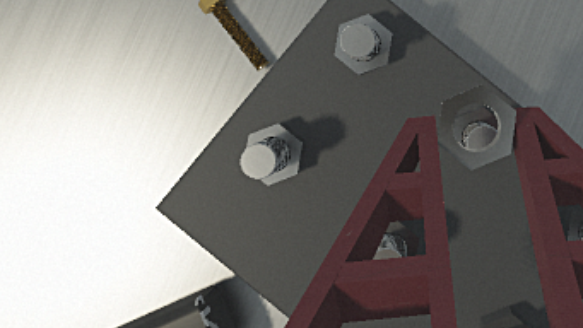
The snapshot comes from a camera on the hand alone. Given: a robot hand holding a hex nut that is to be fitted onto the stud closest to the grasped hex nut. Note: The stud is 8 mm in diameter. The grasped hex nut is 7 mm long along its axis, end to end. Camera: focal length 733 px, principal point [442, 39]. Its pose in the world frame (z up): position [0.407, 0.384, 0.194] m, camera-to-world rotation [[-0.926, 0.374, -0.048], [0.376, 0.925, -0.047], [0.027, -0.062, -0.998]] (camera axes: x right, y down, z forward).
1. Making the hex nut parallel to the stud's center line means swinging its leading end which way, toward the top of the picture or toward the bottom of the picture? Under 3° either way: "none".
none

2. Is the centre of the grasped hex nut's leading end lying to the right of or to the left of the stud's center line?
left

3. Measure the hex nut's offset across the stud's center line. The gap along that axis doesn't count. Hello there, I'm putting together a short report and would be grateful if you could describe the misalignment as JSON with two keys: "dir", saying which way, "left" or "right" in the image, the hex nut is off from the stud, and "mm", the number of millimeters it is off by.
{"dir": "left", "mm": 4.0}

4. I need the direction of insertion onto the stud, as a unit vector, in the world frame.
[0.00, 0.00, -1.00]

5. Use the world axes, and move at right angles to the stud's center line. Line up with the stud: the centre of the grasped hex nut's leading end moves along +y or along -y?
+y

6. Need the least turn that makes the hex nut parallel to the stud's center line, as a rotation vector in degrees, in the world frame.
[-1, -1, 0]

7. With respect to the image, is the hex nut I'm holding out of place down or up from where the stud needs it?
up

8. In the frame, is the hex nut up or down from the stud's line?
It's up from the line in the frame.

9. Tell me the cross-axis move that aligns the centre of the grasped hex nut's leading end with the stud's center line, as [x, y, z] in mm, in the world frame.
[-1.7, 6.4, 0.0]

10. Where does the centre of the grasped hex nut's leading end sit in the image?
[474, 125]

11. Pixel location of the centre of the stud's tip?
[484, 143]

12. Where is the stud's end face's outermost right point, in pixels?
[502, 143]

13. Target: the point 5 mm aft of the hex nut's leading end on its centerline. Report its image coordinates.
[476, 126]

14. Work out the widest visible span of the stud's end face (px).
35

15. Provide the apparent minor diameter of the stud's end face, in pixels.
35

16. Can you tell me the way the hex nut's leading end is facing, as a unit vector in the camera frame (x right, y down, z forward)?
[0.00, 0.07, 1.00]

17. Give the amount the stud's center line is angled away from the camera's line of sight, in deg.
7

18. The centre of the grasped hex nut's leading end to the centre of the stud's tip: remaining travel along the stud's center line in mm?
Unclear when looking along the axis: about 17 to 34 mm. A side view would settle it.

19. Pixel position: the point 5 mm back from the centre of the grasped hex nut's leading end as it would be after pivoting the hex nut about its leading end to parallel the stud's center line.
[476, 127]

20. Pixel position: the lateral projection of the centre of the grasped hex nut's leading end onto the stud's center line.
[497, 155]

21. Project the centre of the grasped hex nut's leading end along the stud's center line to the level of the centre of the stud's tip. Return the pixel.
[466, 118]
